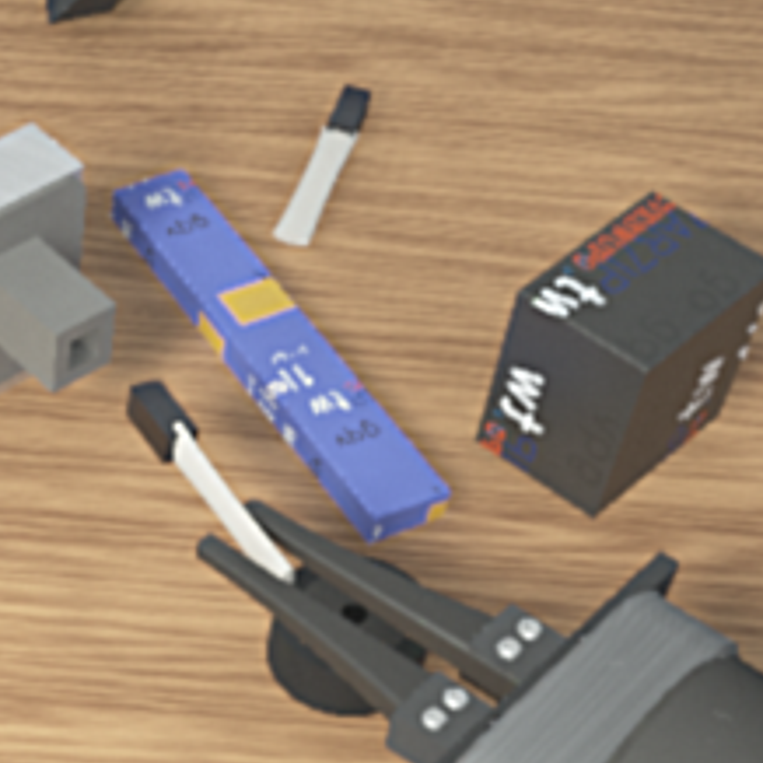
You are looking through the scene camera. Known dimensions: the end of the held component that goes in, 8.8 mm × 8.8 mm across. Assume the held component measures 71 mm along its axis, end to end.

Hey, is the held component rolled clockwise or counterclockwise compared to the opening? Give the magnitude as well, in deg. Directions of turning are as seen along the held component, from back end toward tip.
Unclear from this view: somewhere between 19.0° clockwise and 24.0° counterclockwise. A closer look or another angle would help.

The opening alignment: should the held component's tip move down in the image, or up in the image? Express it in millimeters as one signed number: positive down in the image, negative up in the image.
+1.0

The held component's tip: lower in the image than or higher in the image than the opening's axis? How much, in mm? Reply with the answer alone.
1.0 mm higher

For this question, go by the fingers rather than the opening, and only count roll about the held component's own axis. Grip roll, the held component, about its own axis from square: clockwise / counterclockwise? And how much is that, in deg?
Can't tell exactly from this view: somewhere between 12.0° clockwise and 31.0° counterclockwise. A closer look or another angle would help.

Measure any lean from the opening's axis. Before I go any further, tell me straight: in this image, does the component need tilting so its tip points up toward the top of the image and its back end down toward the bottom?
No

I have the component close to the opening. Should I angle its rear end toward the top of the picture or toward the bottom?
Top

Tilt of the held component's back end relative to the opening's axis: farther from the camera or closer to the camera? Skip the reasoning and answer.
Closer

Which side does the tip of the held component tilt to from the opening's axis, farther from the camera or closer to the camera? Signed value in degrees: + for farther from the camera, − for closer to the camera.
+6.3
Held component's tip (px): (140,393)
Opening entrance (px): (84,349)
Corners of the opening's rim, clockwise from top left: (70,342), (100,326), (97,356), (67,372)
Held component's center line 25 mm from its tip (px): (189,457)
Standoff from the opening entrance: 23.2 mm
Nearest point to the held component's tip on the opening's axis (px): (141,399)
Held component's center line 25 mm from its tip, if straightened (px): (204,450)
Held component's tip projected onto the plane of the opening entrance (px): (82,342)
